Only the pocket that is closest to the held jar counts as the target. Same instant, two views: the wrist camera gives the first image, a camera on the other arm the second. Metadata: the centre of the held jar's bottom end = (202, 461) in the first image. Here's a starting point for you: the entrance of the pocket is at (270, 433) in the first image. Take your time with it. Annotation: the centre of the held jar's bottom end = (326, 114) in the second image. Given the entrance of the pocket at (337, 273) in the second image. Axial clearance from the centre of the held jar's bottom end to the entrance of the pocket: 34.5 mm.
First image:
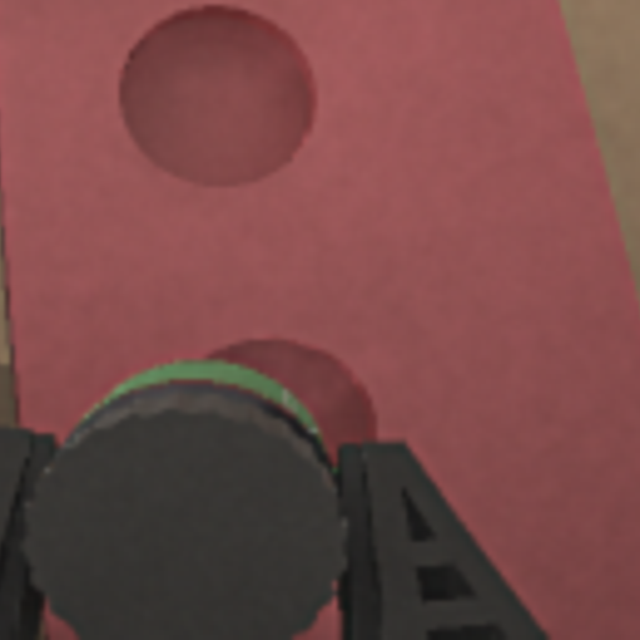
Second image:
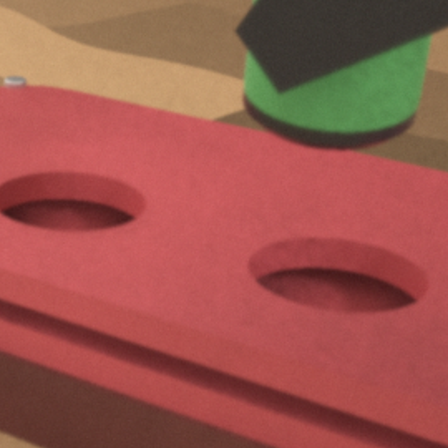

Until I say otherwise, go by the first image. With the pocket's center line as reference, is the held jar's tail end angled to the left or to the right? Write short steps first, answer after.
Leading end at (202, 461)
30 mm back along its center line: (191, 513)
If it were straight, that would be at (234, 488)
The difference has a component of 42.3 px to the left
At about 10.85 px/mm, that's 42.3 / 10.85 = 3.9 mm
Its tail end leans asin(3.9 / 30) = 7° that way, so its leading end points to the right
=> left
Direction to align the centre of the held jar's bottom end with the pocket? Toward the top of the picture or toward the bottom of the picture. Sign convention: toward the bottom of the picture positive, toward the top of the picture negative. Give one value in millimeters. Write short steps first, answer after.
Leading end at (202, 461), pocket at (270, 433)
Gap along the axis ≈ 34.5 mm
Pushed straight in, it lands at (179, 441)
Its miss has a component of 7.5 px toward the bottom of the picture
Scale that way ≈ 6.01 px/mm
Offset = 7.5 / 6.01 = 1.2 mm
=> -1.2
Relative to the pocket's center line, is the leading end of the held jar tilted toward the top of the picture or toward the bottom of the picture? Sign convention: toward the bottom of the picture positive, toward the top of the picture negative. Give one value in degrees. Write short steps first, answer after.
Leading end at (202, 461)
30 mm back along its center line: (191, 513)
If it were straight, that would be at (234, 488)
The difference has a component of 25.9 px toward the bottom of the picture
At about 9.2 px/mm, that's 25.9 / 9.2 = 2.8 mm
Its tail end leans asin(2.8 / 30) = 5° that way, so its leading end points toward the top of the picture
=> -5
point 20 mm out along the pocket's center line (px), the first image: (293, 442)
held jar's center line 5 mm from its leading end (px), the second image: (330, 88)
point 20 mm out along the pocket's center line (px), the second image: (350, 172)
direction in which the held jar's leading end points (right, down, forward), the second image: [0.05, 0.84, 0.54]
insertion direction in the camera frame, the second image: [0.02, 0.91, 0.41]
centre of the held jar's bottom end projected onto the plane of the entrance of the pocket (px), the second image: (304, 298)
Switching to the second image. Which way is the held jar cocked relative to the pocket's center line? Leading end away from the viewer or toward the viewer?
away
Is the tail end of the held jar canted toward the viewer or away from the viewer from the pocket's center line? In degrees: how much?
toward, 9°
